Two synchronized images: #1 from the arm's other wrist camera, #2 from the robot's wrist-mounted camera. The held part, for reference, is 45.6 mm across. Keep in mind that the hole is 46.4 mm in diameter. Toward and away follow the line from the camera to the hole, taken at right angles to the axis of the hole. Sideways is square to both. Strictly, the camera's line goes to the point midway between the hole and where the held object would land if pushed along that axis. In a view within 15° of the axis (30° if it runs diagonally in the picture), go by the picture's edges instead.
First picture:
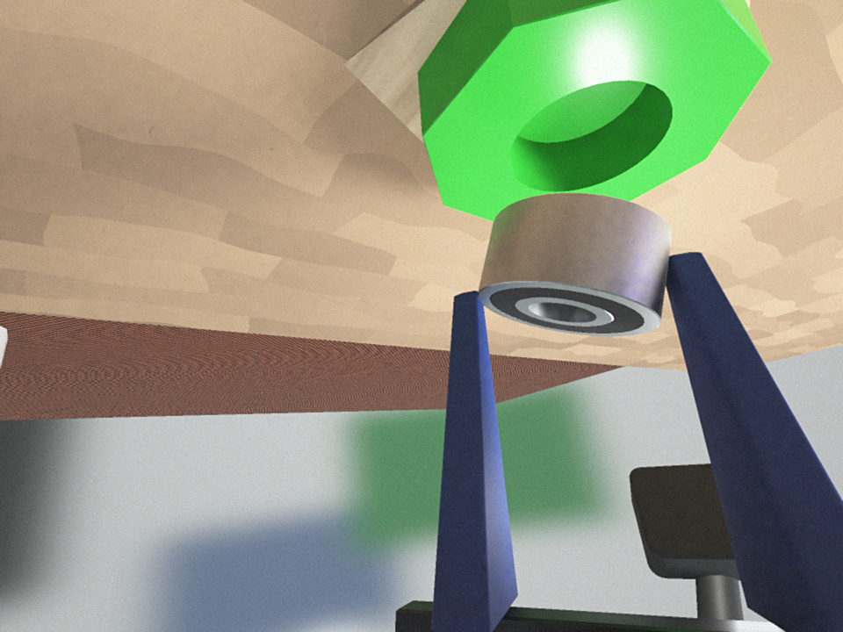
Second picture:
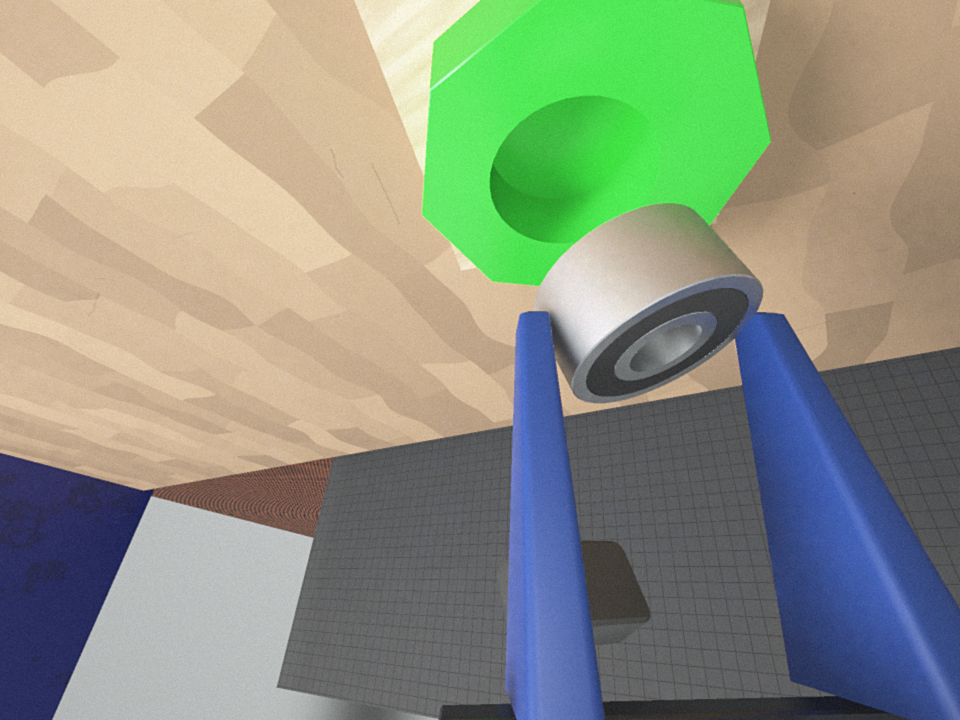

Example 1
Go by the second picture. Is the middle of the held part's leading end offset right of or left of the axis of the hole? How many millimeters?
right, 5.8 mm
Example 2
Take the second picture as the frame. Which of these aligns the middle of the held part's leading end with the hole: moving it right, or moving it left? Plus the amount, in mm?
left, 5.8 mm
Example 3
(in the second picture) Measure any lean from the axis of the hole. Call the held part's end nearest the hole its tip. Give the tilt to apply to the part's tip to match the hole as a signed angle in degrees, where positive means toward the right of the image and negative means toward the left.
+17°
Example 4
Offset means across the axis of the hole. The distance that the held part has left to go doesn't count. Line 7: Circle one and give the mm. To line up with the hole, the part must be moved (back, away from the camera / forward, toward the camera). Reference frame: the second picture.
Forward, toward the camera, 8.1 mm
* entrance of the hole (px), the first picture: (585, 146)
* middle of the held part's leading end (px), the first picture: (575, 237)
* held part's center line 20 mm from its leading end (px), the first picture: (562, 306)
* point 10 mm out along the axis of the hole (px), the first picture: (591, 173)
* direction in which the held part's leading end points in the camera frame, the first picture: [0.24, -0.95, 0.19]
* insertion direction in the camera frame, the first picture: [-0.06, -0.95, 0.31]
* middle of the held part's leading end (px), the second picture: (618, 280)
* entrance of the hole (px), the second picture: (572, 180)
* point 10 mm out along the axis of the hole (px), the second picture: (577, 204)
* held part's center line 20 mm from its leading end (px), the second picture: (660, 342)
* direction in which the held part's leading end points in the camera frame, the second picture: [-0.33, -0.80, 0.51]
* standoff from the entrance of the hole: 32.2 mm
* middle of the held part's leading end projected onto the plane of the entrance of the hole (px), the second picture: (598, 197)
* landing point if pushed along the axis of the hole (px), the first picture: (556, 142)
